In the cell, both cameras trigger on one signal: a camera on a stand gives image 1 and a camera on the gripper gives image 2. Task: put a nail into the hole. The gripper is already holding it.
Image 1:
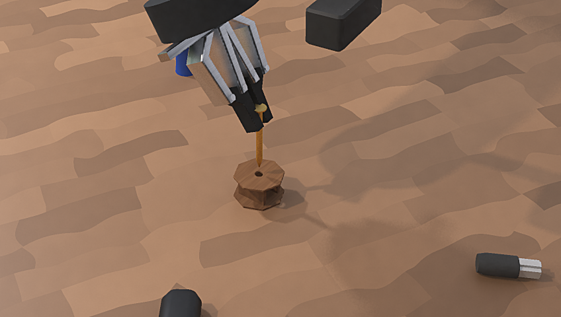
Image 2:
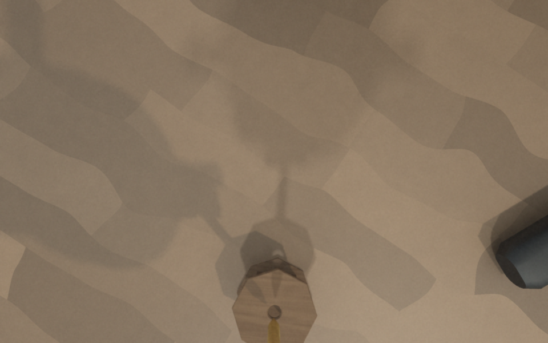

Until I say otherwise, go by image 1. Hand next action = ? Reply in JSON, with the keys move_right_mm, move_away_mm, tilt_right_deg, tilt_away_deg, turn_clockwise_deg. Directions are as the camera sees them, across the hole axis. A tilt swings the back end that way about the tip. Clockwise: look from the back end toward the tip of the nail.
{"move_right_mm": 0.0, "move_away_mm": -0.4, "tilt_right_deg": 0, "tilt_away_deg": 0, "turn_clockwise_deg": 0}

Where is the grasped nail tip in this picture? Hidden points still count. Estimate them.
(259,167)

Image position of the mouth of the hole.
(259,173)

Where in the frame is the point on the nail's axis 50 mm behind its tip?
(259,113)

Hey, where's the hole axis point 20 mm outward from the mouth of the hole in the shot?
(259,153)

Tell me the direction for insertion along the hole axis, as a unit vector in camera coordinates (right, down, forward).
[-0.01, 0.78, 0.63]

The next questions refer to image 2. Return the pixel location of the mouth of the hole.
(274,312)

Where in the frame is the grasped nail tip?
(273,318)

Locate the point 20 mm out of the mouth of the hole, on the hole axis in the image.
(274,334)

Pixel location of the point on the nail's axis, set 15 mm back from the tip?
(273,336)

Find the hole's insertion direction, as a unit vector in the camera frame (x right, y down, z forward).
[0.00, 0.03, 1.00]

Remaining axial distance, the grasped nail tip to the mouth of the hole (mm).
6.3 mm

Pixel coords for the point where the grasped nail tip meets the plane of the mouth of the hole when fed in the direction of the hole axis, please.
(273,312)

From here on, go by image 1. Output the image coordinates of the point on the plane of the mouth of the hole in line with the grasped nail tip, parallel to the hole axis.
(259,173)
